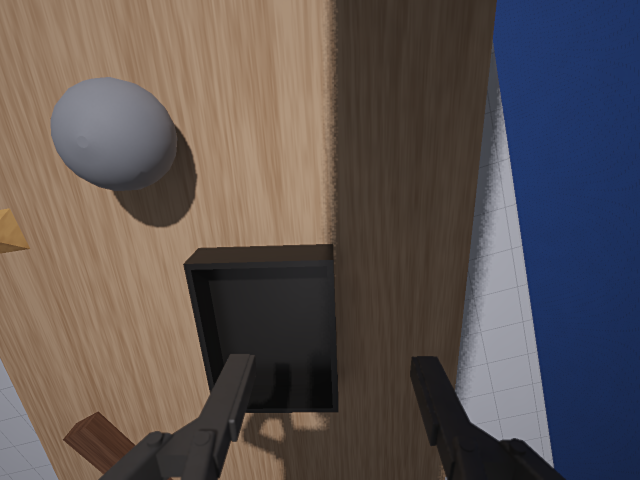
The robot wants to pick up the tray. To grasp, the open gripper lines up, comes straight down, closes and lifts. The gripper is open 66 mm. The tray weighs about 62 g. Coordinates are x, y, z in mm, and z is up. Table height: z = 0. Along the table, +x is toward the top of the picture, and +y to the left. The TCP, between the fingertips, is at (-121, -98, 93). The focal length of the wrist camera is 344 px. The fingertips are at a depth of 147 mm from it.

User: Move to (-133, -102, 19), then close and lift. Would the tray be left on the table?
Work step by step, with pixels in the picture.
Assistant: Open fingertips: (287, 299) and (390, 300)
Their height above the table: 19 mm
Way in: clear.
The fingers overlap it by 7 mm from their tips.
Width at the pads: 3 mm
Once gripped, the pads press on it head-on.
Weight: about 62 g
Center of mass: (271, 328), 52 mm horizontally from the middle of where it's gripped
The pads can hold that.
Answer: No
